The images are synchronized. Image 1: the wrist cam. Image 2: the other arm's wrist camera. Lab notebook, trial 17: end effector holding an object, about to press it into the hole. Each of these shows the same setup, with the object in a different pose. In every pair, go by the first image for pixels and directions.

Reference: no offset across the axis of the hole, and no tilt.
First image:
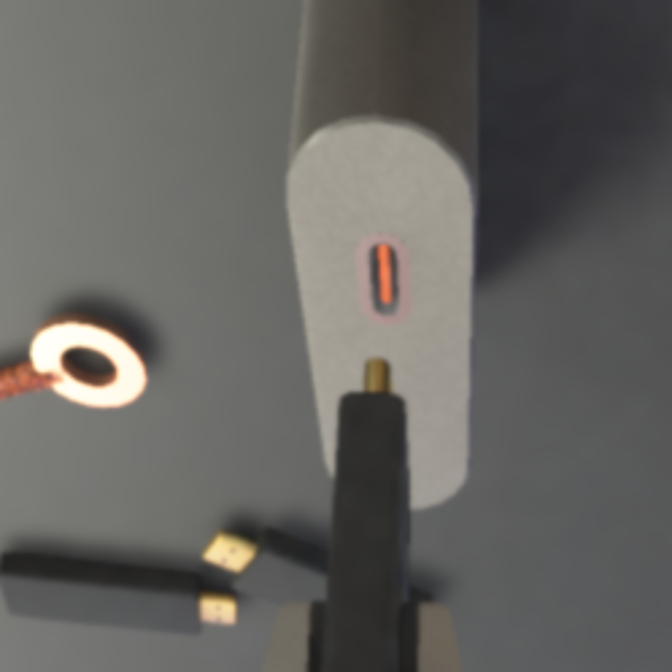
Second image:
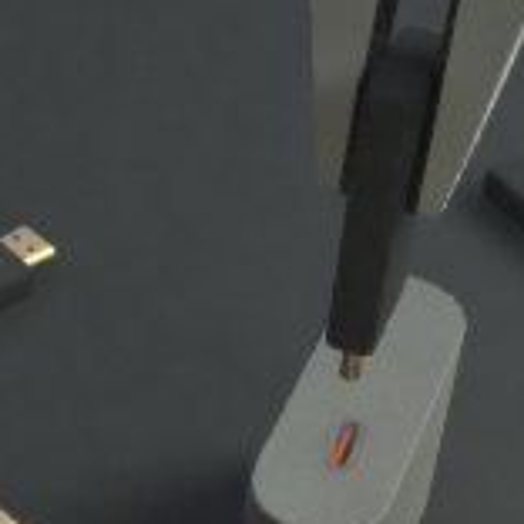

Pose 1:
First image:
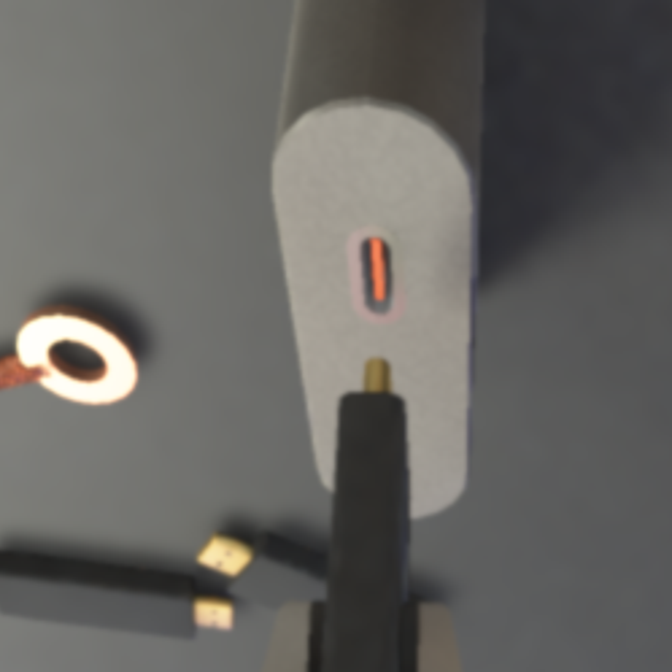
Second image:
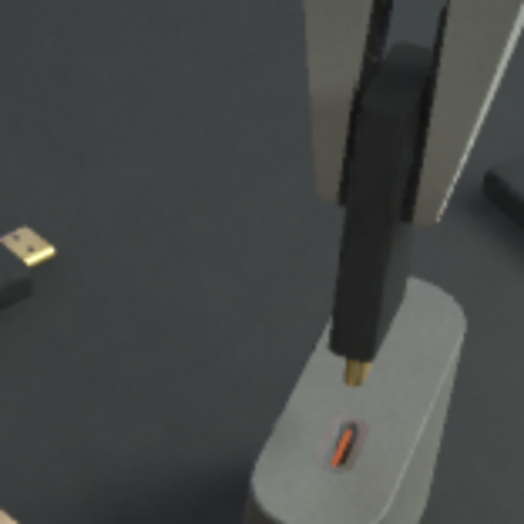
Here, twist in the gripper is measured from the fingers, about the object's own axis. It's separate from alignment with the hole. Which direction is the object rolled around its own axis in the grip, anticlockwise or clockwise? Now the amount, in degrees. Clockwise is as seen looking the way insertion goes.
0°

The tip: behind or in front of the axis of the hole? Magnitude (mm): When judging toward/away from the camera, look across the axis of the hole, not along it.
5.2 mm behind

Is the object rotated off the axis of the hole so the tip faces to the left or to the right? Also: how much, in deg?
1° left

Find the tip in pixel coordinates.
[379, 388]

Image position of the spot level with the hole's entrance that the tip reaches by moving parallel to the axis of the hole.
[384, 322]

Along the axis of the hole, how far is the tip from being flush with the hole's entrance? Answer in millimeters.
8.4 mm
